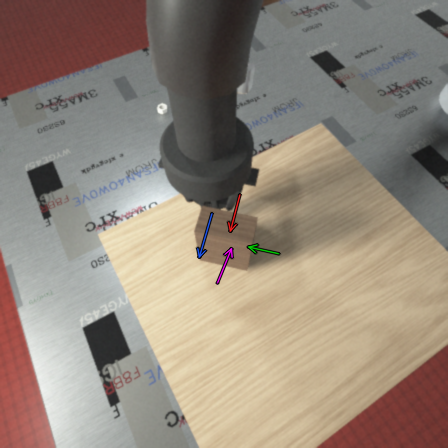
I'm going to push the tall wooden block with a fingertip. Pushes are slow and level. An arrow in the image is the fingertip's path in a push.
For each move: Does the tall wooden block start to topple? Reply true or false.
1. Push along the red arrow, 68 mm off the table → true
